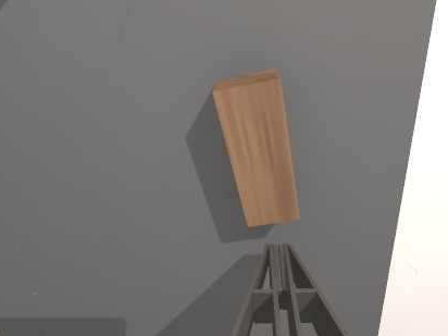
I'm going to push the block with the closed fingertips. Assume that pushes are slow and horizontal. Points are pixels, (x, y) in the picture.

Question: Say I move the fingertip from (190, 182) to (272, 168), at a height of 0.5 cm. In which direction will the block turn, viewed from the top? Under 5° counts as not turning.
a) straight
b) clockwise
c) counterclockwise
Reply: c

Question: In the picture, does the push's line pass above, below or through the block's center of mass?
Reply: Below it

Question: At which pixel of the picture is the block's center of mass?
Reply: (261, 154)

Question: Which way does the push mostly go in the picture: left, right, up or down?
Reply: right
